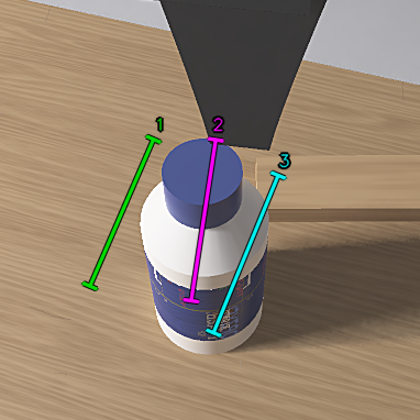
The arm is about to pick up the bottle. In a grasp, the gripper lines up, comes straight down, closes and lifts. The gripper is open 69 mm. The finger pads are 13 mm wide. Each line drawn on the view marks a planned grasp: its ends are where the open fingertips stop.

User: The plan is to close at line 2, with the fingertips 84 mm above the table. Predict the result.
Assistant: It's held firmly, and lifts cleanly.
